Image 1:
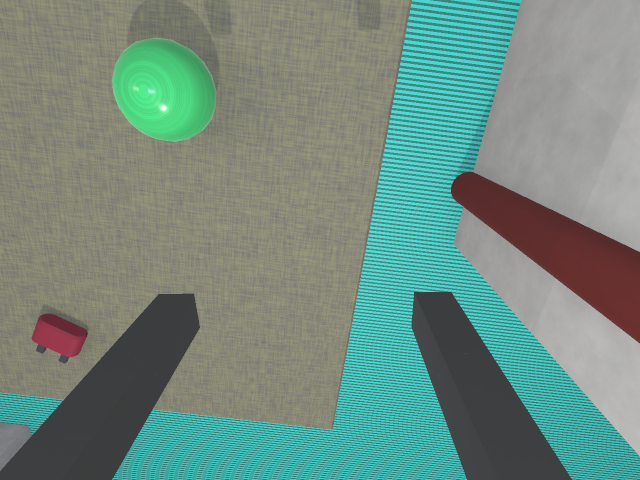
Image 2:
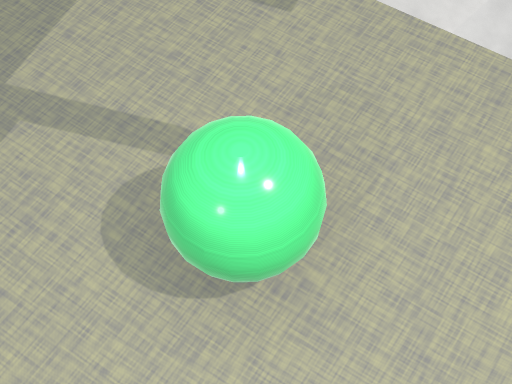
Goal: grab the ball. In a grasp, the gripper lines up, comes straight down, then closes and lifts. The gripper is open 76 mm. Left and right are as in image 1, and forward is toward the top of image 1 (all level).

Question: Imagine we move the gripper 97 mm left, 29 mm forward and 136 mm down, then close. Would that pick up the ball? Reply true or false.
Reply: false

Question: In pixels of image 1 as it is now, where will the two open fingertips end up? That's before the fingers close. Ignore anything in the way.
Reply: (122, 164) and (230, 162)

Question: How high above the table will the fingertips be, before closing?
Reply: 33 mm

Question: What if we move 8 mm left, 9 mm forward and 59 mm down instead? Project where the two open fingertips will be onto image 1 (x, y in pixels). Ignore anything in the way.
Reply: (221, 230) and (372, 228)

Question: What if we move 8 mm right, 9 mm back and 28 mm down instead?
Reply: (241, 293) and (416, 292)

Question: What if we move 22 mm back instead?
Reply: (204, 361) and (406, 361)

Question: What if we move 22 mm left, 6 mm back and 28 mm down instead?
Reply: (170, 286) and (344, 284)

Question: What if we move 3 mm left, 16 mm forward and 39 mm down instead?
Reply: (217, 230) and (390, 228)

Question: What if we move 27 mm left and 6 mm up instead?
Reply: (112, 319) and (336, 318)

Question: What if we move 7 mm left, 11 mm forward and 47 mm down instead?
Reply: (214, 235) and (377, 232)
